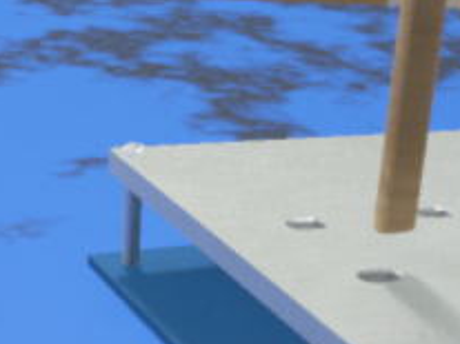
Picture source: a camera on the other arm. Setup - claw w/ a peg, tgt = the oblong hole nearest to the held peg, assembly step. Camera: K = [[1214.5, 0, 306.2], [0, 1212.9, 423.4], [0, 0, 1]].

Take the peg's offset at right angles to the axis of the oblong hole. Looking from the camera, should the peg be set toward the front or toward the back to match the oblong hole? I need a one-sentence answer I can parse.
It should be set toward the front.

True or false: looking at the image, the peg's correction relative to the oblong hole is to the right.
False
